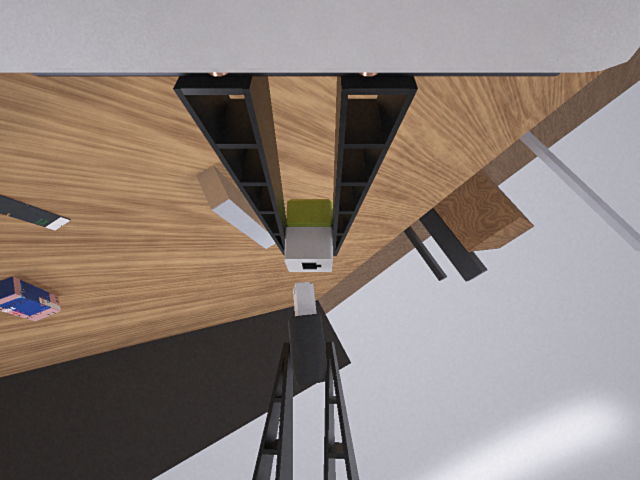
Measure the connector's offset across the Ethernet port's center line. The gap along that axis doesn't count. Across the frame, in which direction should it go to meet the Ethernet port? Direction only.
right
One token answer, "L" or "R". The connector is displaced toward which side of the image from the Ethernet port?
L
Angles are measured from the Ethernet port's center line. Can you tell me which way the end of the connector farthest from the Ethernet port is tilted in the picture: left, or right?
Right
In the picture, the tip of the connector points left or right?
left
